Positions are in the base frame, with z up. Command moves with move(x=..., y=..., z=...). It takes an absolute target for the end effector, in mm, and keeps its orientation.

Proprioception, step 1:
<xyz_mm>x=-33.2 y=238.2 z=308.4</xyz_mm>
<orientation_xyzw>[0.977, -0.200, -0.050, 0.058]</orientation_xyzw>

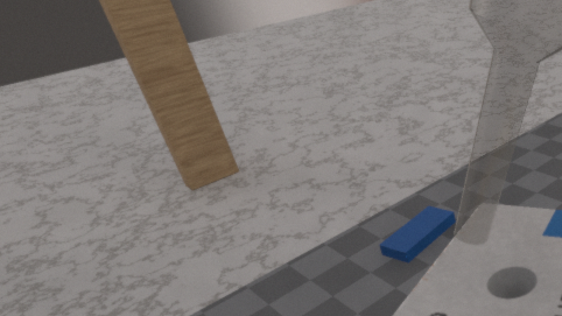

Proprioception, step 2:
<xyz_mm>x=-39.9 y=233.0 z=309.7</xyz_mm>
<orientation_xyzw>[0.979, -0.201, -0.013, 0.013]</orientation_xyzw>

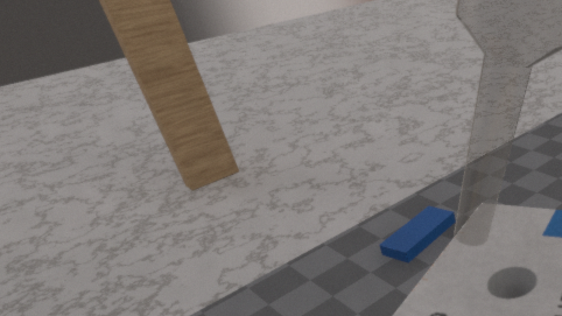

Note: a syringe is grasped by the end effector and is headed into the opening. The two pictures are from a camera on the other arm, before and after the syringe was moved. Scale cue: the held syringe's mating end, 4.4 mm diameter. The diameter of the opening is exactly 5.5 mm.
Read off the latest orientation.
[0.979, -0.201, -0.013, 0.013]
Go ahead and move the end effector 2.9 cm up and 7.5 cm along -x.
move(x=-114.9, y=233.0, z=338.7)
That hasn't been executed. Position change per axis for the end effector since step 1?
x=-6.7 y=-5.2 z=1.3
